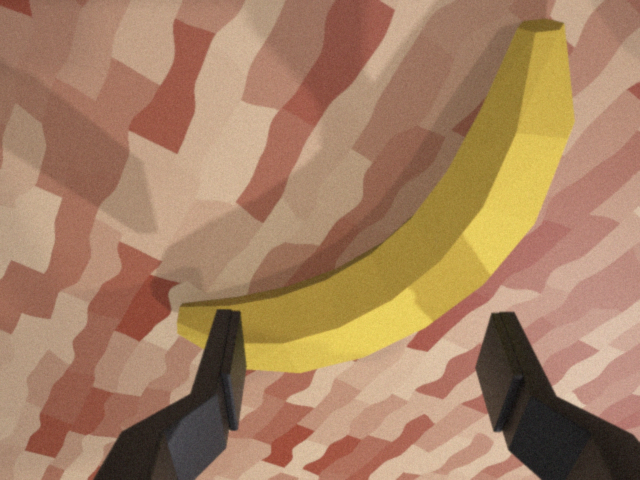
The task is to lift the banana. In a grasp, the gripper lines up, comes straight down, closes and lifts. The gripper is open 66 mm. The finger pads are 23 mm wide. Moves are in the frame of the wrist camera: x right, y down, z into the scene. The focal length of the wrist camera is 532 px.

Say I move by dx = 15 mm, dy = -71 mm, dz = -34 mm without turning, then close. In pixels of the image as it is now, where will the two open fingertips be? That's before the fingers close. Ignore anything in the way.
(290, 33) and (601, 37)

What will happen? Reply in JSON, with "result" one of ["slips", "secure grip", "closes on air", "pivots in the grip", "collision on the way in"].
{"result": "slips"}

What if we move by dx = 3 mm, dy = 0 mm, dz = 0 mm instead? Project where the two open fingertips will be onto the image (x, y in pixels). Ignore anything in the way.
(253, 338) and (491, 340)

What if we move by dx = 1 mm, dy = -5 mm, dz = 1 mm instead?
(248, 319) and (485, 320)
